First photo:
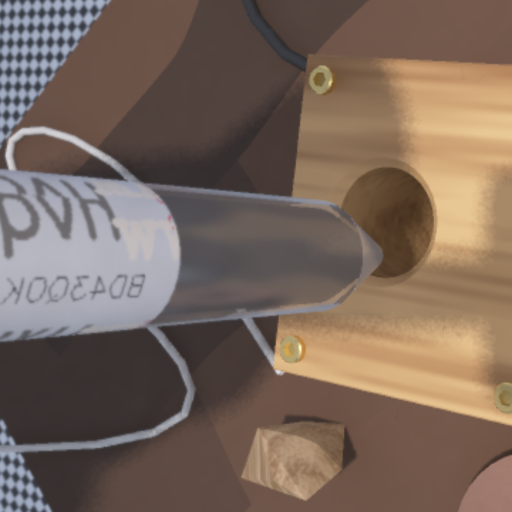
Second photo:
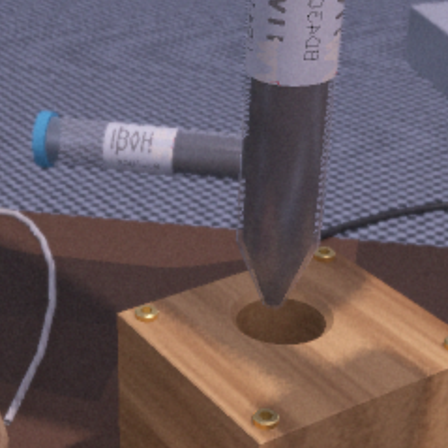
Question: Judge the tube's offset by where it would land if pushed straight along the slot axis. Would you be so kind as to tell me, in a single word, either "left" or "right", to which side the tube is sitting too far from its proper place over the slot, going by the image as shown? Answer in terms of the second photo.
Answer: left
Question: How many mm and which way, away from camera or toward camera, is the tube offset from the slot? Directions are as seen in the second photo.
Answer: 7.1 mm toward the camera.
